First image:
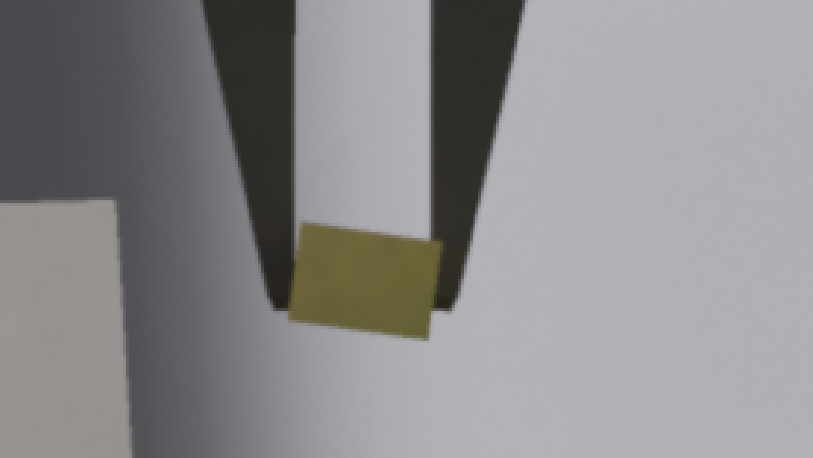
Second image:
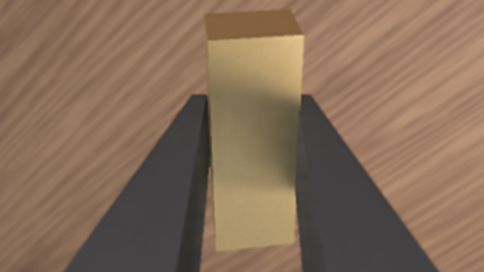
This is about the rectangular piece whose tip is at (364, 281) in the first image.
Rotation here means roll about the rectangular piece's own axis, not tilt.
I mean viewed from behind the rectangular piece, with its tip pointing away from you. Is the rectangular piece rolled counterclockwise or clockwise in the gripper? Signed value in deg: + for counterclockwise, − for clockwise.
8

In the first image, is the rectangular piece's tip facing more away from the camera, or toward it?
toward

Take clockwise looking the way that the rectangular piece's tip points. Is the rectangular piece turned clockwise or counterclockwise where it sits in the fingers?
counterclockwise

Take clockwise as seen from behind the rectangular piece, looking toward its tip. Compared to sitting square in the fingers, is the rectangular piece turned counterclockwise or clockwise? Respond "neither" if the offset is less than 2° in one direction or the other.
counterclockwise

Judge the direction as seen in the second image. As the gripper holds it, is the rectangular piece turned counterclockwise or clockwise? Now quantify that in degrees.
counterclockwise, 8°
